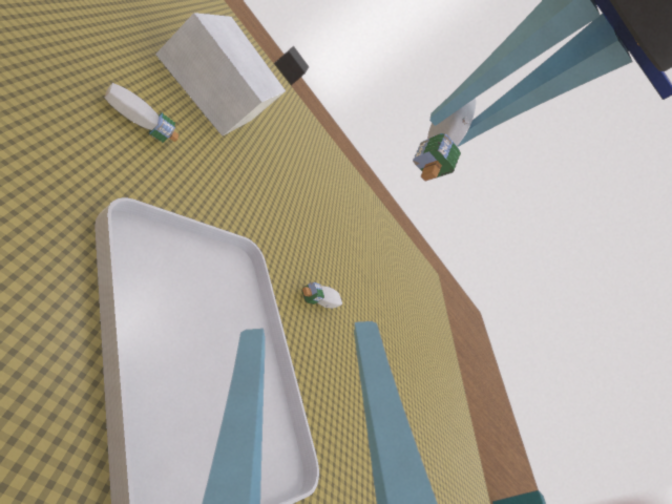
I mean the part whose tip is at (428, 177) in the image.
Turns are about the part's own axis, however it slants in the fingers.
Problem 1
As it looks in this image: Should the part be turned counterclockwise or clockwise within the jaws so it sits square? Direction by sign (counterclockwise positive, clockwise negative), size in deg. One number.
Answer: +5.9
